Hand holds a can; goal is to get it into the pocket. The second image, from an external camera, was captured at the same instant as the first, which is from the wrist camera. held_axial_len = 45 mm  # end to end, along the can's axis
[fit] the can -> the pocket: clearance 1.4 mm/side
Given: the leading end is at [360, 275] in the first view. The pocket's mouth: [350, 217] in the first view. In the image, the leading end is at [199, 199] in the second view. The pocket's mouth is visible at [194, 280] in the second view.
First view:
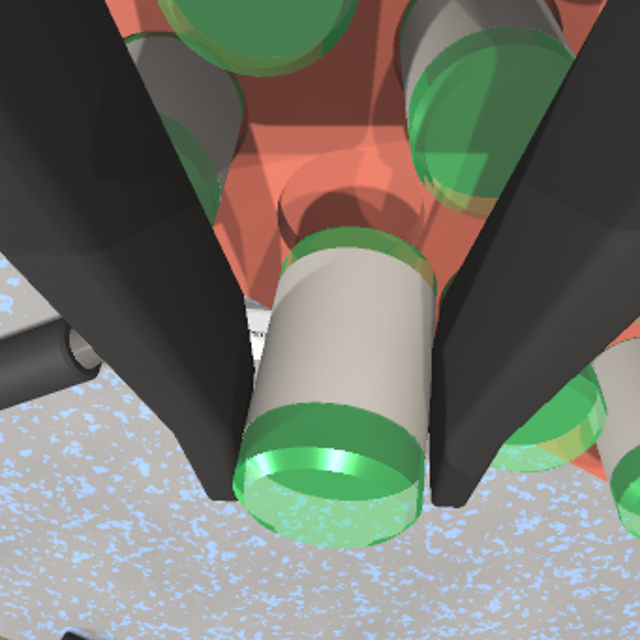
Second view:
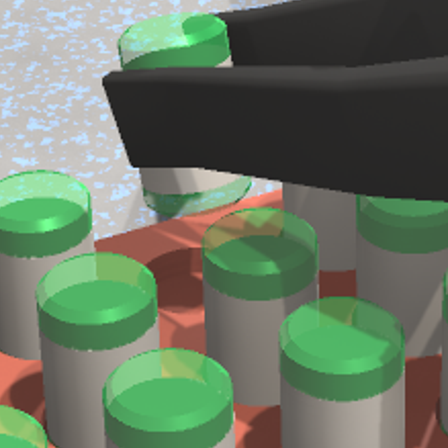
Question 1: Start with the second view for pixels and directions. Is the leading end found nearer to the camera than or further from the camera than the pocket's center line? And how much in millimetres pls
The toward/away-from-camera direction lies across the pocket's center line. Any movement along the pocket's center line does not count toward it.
4 mm nearer
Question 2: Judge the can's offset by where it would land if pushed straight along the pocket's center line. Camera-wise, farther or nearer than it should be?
Nearer
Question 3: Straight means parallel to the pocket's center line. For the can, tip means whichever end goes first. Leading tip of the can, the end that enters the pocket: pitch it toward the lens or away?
Away
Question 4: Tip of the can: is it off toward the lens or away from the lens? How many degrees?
Toward the lens, 12°
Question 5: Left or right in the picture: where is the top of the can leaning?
Left
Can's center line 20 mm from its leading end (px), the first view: [346, 368]
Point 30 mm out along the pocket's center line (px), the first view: [349, 307]
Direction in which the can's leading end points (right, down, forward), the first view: [0.12, -0.77, 0.63]
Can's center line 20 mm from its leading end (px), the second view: [186, 123]
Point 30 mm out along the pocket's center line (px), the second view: [189, 178]
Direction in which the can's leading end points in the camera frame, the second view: [0.16, 0.97, 0.20]
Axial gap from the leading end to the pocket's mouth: 26 mm
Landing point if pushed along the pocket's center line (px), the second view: [203, 288]
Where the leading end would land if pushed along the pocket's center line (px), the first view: [360, 200]
